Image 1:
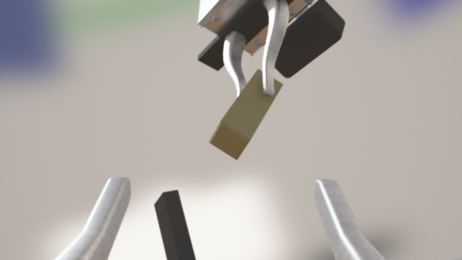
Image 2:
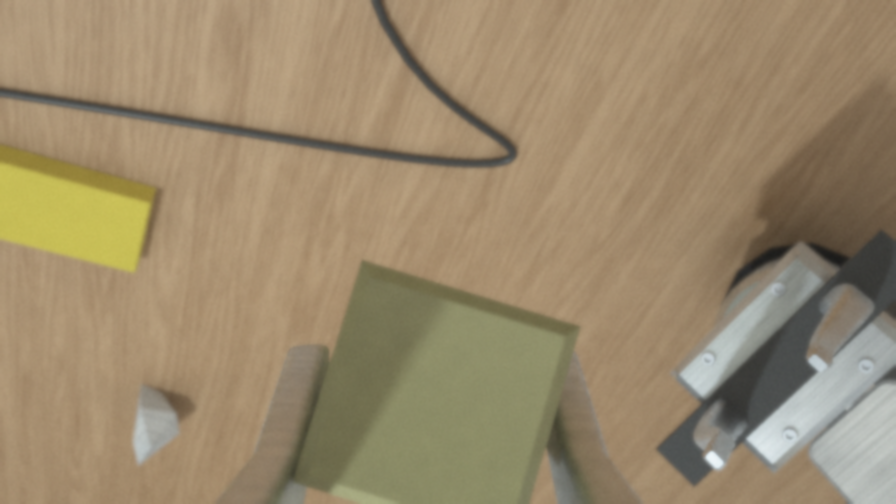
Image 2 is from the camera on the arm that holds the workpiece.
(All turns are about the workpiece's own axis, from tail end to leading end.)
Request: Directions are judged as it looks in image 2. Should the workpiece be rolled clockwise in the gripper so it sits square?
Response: No
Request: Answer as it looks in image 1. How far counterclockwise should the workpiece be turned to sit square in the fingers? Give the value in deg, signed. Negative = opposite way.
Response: -16
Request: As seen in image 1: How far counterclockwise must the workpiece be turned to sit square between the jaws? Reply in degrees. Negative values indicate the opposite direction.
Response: -16
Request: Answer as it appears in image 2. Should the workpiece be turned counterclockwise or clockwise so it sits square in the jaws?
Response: Counterclockwise
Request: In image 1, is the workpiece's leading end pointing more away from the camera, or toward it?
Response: Toward
